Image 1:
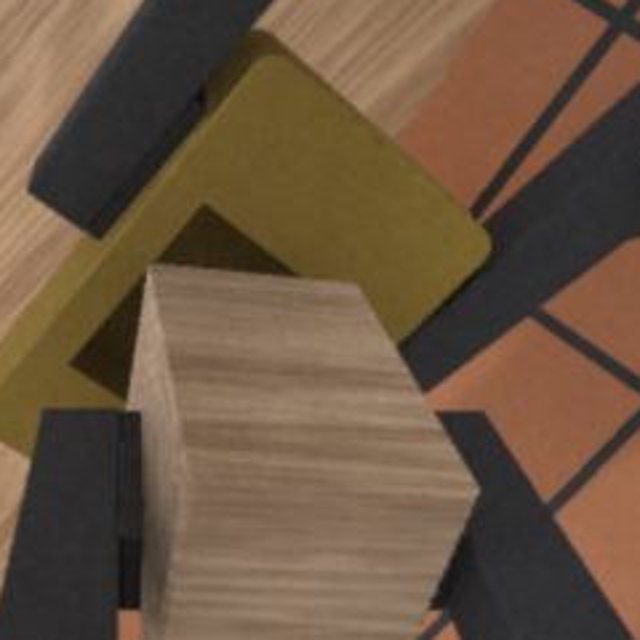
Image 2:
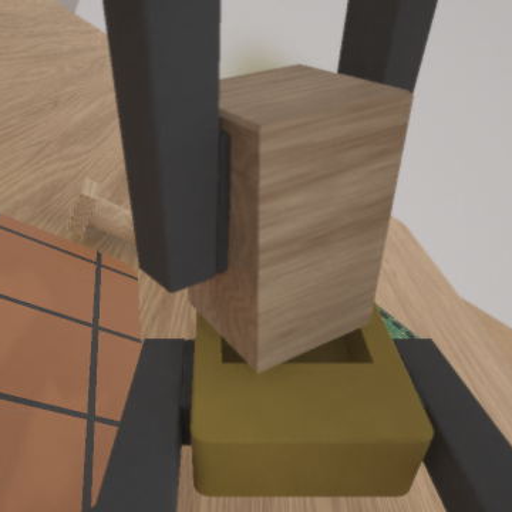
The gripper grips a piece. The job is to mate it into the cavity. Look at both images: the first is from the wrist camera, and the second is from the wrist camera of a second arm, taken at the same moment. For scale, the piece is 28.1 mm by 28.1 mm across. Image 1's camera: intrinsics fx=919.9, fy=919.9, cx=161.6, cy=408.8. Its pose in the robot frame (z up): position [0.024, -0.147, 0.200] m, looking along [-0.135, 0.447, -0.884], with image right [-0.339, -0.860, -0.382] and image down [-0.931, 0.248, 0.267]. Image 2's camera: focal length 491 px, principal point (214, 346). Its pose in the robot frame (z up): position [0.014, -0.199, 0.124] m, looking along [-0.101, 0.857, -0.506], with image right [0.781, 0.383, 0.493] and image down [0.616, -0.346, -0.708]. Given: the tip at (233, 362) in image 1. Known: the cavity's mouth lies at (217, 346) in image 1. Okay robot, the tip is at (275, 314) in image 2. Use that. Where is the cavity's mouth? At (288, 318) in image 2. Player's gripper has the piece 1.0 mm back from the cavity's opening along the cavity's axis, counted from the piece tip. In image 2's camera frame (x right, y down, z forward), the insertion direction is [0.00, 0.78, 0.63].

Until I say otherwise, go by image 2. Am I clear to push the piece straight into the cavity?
No. Tilt the piece's back end 3 deg right, pivoting on its tip. Roll it 30 deg clockwise, as seen from its back end. Move the piece 3.0 mm right. Then push it straight in.

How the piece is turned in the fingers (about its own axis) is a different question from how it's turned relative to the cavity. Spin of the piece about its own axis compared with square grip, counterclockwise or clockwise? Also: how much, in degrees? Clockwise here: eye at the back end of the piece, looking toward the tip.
7 deg clockwise
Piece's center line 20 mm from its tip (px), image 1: (259, 447)
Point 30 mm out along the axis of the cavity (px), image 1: (242, 478)
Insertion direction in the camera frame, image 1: [-0.04, -0.55, 0.83]
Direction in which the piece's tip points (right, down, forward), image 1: [-0.10, -0.56, 0.82]
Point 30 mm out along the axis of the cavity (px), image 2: (304, 184)
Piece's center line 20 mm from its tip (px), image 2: (278, 231)
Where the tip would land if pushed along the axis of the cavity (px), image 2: (275, 318)
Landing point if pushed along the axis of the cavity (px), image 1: (232, 358)

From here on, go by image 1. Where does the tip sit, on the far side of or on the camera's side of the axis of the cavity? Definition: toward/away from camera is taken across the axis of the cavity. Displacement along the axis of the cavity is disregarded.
Far side

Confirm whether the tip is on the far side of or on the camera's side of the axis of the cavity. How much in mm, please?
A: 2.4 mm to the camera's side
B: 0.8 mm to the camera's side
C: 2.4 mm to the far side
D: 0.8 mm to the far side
C
